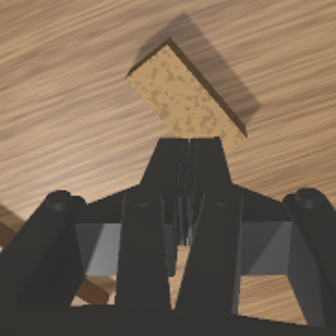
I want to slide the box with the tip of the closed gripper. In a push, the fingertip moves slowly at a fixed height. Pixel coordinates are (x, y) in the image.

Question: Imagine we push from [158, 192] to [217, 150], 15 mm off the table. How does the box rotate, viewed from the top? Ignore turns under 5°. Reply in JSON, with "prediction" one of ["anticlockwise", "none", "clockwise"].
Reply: {"prediction": "anticlockwise"}
